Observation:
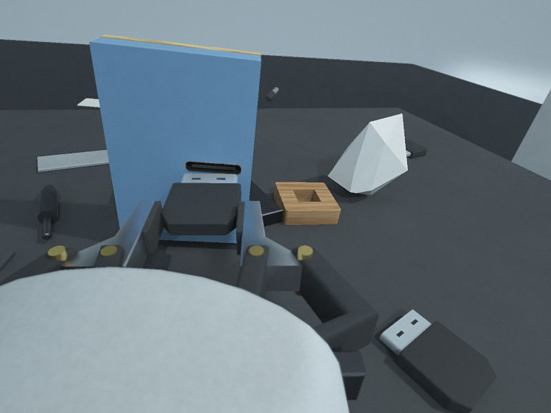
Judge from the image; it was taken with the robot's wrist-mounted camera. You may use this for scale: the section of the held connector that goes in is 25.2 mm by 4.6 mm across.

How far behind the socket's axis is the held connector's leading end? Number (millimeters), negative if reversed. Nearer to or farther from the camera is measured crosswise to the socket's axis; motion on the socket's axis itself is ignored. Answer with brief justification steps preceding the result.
Leading end at [210, 177], socket at [213, 167]
Gap along the axis ≈ 1.9 mm
Pushed straight in, it lands at [210, 176]
Its miss has a component of 8.4 px away from the viewer
Scale that way ≈ 1.89 px/mm
Offset = 8.4 / 1.89 = 4.4 mm
=> 4.4
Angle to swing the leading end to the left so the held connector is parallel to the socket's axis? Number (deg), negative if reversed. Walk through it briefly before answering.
Leading end at [210, 177]
30 mm back along its center line: [201, 216]
If it were straight, that would be at [203, 214]
The difference has a component of 2.0 px to the left
At about 2.6 px/mm, that's 2.0 / 2.6 = 0.8 mm
Its rear end leans asin(0.8 / 30) = 2° that way, so its leading end points to the right
=> 2
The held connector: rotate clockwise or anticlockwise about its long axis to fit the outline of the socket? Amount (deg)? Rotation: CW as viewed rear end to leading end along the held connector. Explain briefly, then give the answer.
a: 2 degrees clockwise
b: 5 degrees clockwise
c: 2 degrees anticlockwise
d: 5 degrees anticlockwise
Across its leading end, its midline runs from [183, 177] to [237, 178]
Matched to the socket, that would run from [183, 175] to [237, 180]
So it's rolled about 5° anticlockwise
=> b
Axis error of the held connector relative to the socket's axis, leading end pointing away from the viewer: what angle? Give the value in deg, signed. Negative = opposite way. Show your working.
If it were straight, the held connector would be seen about 29° from end-on
It's seen about 31° from end-on
Its rear end leans 31 - 29 = 2° away from the viewer, so its leading end points toward the viewer
=> -2
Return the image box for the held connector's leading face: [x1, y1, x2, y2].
[183, 173, 237, 182]
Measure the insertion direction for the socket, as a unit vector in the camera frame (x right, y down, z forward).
[-0.07, -0.54, 0.84]
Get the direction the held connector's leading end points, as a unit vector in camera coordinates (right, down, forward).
[-0.04, -0.57, 0.82]
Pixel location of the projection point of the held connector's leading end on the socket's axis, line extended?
[213, 169]
